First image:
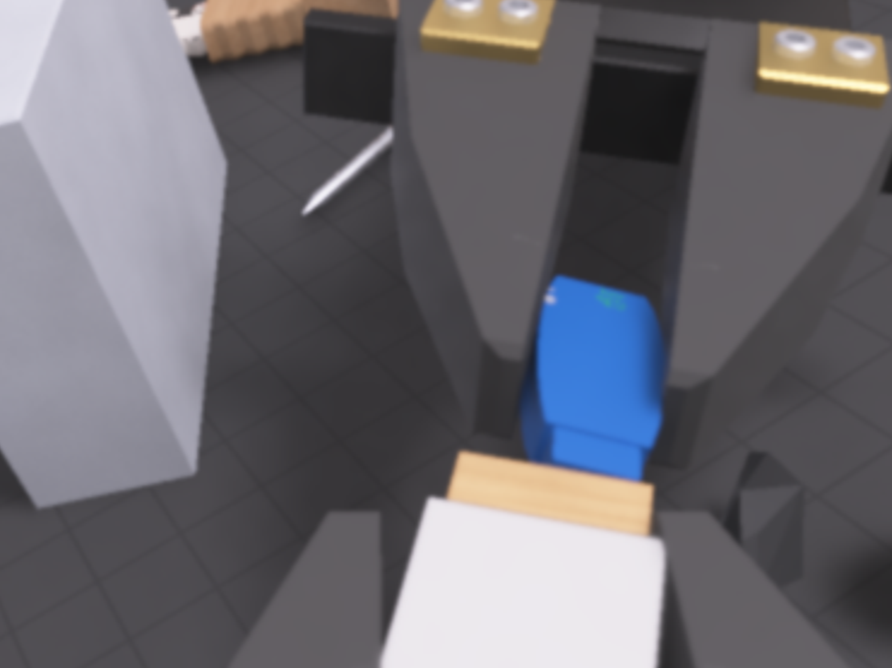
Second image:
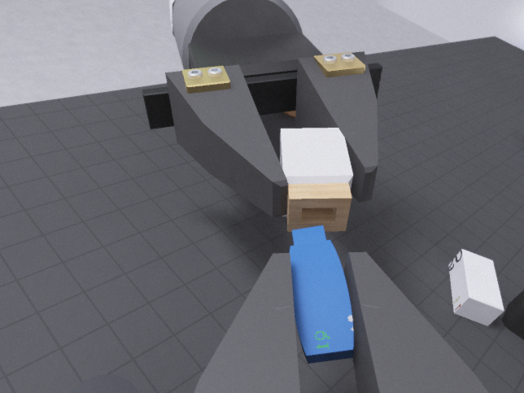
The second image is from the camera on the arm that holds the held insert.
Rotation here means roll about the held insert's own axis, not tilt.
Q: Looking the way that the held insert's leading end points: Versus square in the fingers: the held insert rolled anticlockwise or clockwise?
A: anticlockwise
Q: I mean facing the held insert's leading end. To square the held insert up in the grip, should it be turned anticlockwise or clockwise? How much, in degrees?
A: 8° anticlockwise
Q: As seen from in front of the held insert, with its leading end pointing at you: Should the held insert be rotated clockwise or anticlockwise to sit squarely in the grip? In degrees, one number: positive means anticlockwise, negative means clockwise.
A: 8
